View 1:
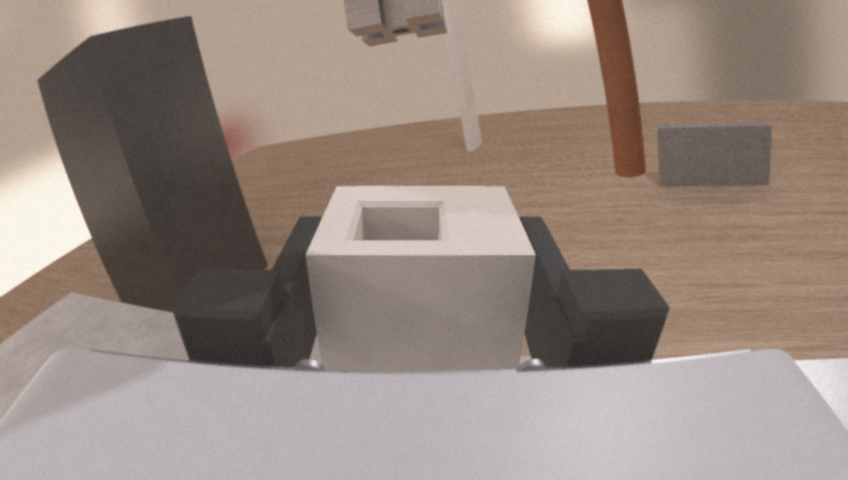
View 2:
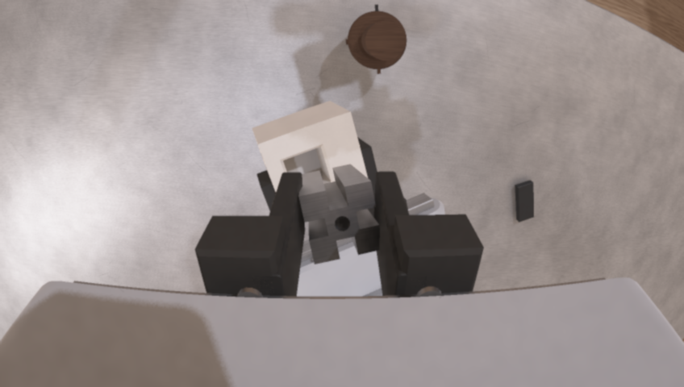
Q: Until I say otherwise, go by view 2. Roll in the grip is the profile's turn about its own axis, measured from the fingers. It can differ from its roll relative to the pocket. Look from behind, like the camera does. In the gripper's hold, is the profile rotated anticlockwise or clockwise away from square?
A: It's rotated anticlockwise by 11 degrees.
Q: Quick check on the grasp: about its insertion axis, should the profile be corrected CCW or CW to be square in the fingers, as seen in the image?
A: CW
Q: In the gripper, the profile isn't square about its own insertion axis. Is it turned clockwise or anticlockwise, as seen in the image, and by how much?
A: anticlockwise, 11°
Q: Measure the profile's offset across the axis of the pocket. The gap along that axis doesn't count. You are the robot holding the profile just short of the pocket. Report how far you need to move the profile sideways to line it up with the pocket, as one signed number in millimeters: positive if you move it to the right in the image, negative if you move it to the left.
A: +0.8 mm
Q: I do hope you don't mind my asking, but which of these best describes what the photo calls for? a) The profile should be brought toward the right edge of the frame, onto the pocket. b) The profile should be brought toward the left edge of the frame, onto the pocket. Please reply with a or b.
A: a
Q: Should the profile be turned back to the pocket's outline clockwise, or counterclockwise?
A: counterclockwise
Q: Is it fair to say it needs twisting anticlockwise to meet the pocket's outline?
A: Yes
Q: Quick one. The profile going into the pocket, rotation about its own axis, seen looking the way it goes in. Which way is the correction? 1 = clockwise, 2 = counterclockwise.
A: 2
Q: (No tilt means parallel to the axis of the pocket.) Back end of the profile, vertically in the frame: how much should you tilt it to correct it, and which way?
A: 13°, down
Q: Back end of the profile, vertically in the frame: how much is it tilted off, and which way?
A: 13°, up
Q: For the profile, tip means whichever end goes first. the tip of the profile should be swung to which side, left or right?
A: left
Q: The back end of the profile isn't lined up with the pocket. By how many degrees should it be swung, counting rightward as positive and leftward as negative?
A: +12°
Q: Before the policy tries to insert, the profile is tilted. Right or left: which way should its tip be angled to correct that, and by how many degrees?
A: Left, 12 degrees
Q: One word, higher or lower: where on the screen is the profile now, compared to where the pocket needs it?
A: higher
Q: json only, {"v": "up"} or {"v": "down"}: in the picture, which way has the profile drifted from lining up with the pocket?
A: {"v": "up"}
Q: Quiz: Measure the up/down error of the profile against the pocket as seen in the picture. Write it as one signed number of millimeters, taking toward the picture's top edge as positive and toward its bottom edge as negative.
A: +6.2 mm
